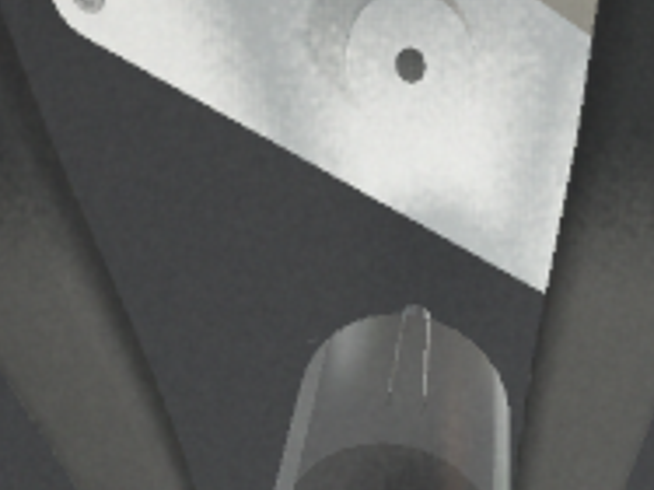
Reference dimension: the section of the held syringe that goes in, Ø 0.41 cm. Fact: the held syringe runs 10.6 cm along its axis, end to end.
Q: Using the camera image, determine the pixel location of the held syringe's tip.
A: (416, 318)
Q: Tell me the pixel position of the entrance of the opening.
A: (410, 65)
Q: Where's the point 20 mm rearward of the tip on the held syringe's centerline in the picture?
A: (405, 406)
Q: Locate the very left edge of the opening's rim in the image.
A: (394, 65)
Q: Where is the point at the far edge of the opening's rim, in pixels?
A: (410, 83)
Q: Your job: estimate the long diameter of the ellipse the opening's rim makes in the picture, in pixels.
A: 36
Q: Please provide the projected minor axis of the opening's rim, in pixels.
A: 31
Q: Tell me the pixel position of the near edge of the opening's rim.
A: (410, 47)
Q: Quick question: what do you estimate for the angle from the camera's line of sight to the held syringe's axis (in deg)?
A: 25.0
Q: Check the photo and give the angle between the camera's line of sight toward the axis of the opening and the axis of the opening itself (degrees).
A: 19.4
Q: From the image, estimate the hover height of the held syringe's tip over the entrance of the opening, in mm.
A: 57
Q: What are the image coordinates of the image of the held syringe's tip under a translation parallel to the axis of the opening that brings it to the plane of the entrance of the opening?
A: (412, 110)
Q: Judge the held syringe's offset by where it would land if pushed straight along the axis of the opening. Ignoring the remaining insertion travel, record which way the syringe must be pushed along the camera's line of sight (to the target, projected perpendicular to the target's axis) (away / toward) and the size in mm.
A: Toward, 6 mm
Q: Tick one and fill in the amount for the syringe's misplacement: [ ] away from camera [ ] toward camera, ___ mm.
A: Away from camera, 6 mm
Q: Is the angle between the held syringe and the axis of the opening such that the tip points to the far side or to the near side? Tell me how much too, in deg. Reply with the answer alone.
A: 4.9 deg to the far side
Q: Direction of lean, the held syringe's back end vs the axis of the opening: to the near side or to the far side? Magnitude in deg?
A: 4.9 deg to the near side
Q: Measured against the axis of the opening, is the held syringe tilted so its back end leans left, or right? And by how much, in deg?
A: 3.6 deg left
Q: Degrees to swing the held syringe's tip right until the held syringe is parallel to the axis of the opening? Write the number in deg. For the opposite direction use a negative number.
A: -3.6
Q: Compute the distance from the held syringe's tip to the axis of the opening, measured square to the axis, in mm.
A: 6
